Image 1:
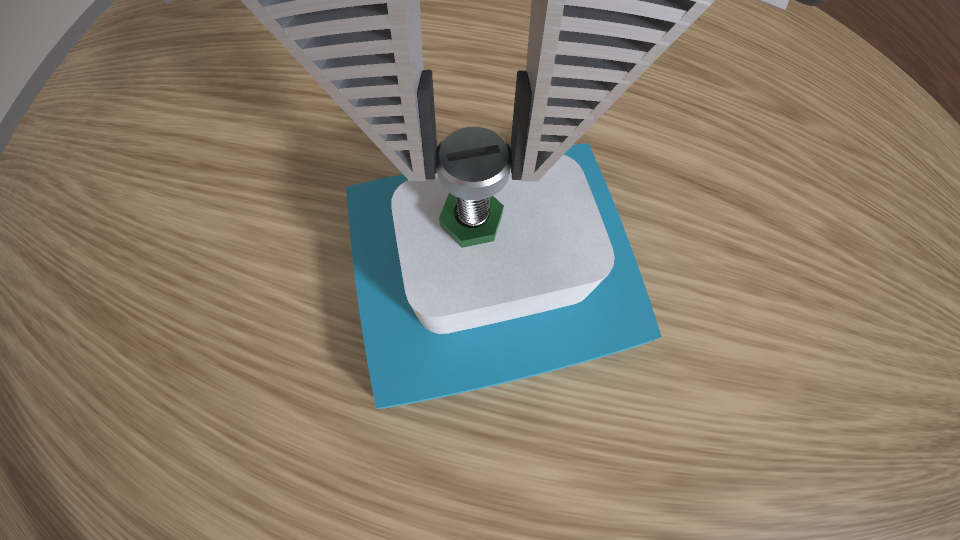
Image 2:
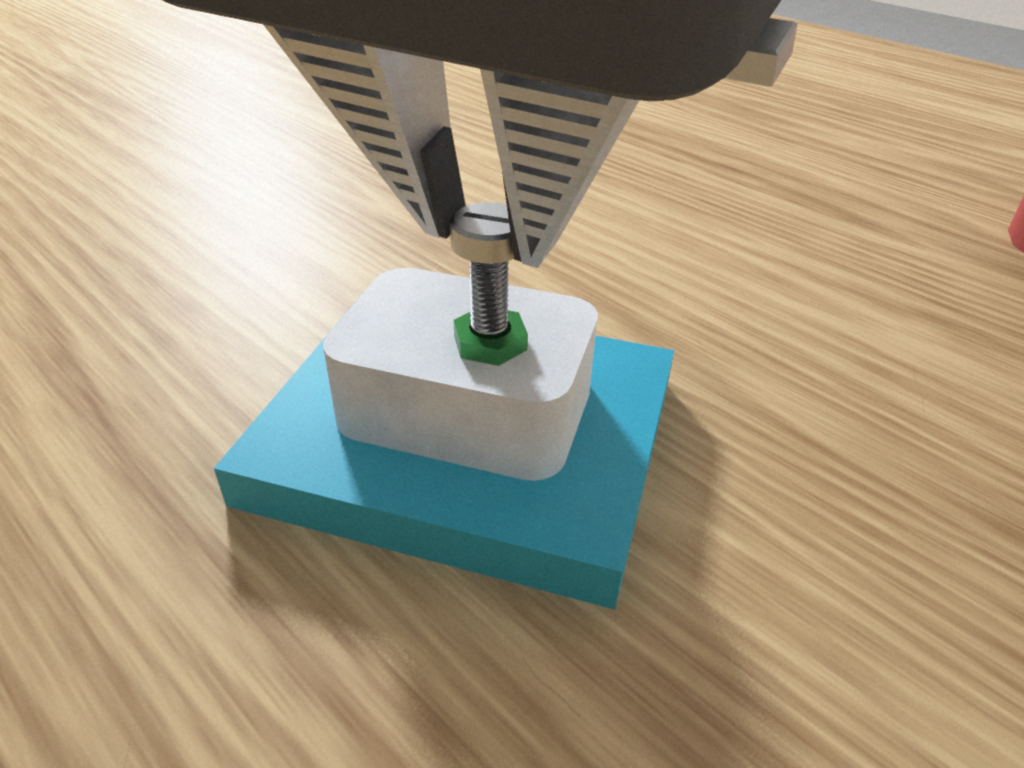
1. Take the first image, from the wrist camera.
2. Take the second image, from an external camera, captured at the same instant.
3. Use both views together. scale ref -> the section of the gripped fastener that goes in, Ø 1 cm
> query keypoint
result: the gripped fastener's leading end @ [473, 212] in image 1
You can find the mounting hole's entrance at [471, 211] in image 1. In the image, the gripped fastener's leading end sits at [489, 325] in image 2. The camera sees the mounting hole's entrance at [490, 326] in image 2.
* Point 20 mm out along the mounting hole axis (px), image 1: [471, 177]
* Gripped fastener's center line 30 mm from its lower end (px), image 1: [473, 156]
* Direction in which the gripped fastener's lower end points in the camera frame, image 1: [-0.03, 0.34, 0.94]
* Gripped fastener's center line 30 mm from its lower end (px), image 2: [489, 223]
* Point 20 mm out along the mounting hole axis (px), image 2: [490, 261]
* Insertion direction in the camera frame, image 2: [-0.02, 0.77, 0.63]
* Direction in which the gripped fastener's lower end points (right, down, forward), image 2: [-0.02, 0.77, 0.63]
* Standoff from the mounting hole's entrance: 0.2 mm
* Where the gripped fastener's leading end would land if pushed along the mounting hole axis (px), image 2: [489, 325]
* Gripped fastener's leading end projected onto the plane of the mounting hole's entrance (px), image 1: [473, 212]
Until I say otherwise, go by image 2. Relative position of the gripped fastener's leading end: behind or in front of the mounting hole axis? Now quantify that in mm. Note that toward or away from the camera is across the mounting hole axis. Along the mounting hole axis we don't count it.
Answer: Behind, 0.5 mm
